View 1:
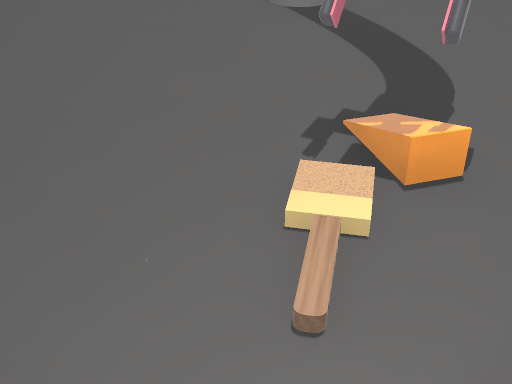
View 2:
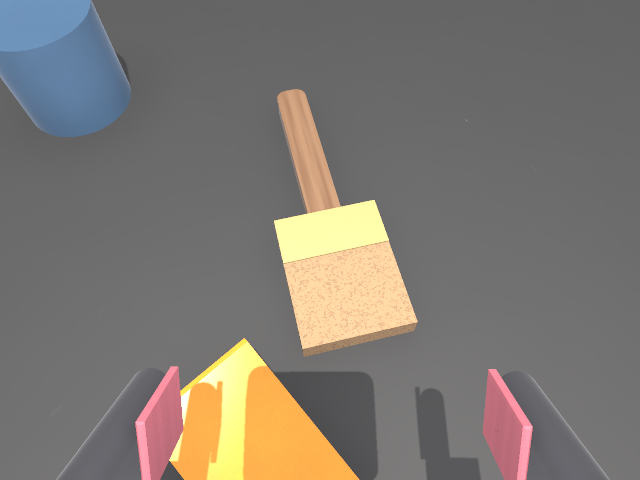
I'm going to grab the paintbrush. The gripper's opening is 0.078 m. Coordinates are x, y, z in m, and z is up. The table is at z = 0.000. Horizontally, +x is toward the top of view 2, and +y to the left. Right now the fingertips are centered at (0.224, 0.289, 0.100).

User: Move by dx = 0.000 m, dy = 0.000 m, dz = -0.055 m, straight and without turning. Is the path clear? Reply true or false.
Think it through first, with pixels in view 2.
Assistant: Path of the gripper's tip: (332, 399) to (331, 434)
Height above the table: 0.100 m to 0.046 m
Nothing is in the way.
Answer: true

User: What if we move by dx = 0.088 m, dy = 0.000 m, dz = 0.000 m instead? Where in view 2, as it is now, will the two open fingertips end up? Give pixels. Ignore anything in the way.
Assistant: (217, 139) and (441, 138)

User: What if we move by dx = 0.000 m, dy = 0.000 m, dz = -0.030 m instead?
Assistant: (206, 419) and (458, 422)
